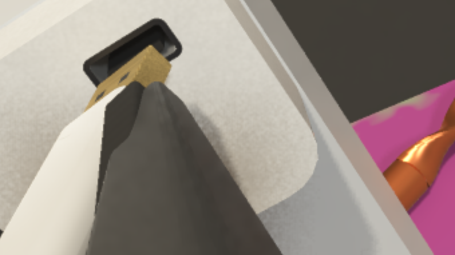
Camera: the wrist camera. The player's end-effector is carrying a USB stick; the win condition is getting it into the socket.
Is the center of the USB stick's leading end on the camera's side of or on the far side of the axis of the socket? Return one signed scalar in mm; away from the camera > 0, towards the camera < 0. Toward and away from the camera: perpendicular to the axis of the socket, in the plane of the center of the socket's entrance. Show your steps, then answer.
Tip at (134, 75), socket at (132, 58)
Gap along the axis ≈ 4.9 mm
Pushed straight in, it lands at (135, 61)
Its miss has a component of 3.1 px away from the camera
Scale that way ≈ 6.06 px/mm
Offset = 3.1 / 6.06 = 0.5 mm
Answer: 0.5

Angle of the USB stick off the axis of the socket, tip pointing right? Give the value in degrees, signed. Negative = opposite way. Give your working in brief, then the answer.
Tip at (134, 75)
30 mm back along its center line: (64, 212)
If it were straight, that would be at (130, 188)
The difference has a component of 66.2 px left
At about 8.53 px/mm, that's 66.2 / 8.53 = 7.8 mm
Its tail end leans asin(7.8 / 30) = 15° that way, so its tip points right
Answer: 15

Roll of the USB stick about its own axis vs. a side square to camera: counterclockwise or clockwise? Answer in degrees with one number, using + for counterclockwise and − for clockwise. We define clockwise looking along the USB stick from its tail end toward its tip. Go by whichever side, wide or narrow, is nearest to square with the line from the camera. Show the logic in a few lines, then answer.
Across its tip, its midline runs from (123, 65) to (145, 85)
Square to the camera, that would run from (120, 68) to (148, 82)
So it's rolled about 21° clockwise
Answer: -21

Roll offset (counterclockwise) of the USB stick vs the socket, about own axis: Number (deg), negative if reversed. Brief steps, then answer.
Across its tip, its midline runs from (123, 65) to (145, 85)
Matched to the socket, that would run from (126, 63) to (143, 87)
So it's rolled about 12° counterclockwise
Answer: 12

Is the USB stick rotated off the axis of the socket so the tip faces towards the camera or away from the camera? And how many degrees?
towards, 10°

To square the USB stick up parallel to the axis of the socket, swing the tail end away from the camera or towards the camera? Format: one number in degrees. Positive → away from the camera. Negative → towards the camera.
-10
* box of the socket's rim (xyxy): [87, 22, 177, 92]
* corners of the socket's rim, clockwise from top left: (87, 66), (158, 22), (177, 49), (107, 92)
